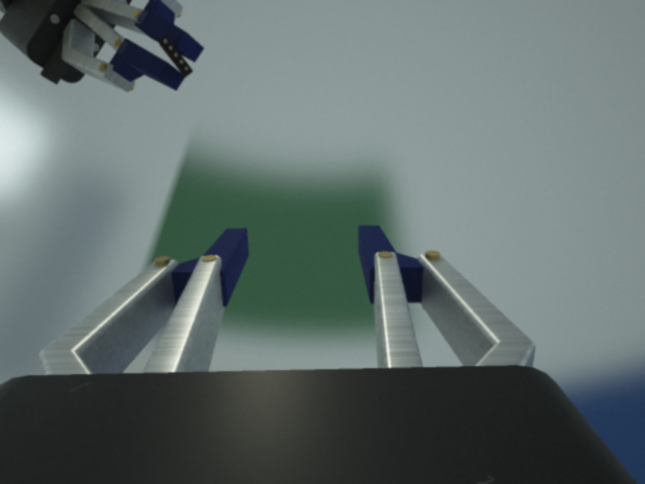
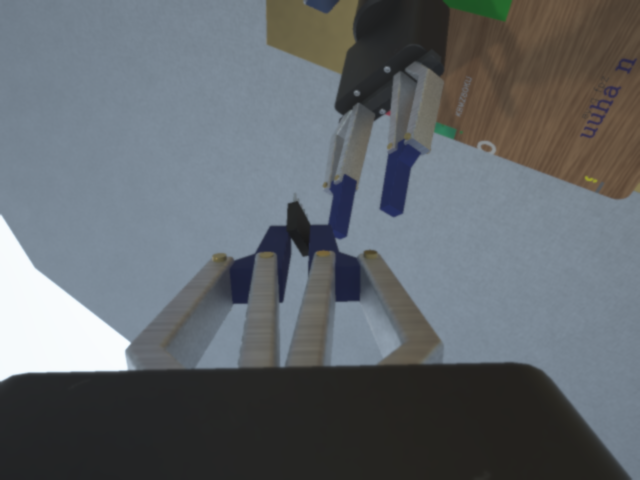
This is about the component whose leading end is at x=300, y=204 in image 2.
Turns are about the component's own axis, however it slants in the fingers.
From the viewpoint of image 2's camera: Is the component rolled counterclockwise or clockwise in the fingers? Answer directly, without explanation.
Counterclockwise
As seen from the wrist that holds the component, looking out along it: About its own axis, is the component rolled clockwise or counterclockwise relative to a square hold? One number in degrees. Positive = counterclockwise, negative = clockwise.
18
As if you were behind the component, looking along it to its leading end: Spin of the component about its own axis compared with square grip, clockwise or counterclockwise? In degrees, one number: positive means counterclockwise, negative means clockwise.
18
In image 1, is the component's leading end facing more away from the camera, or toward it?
Toward
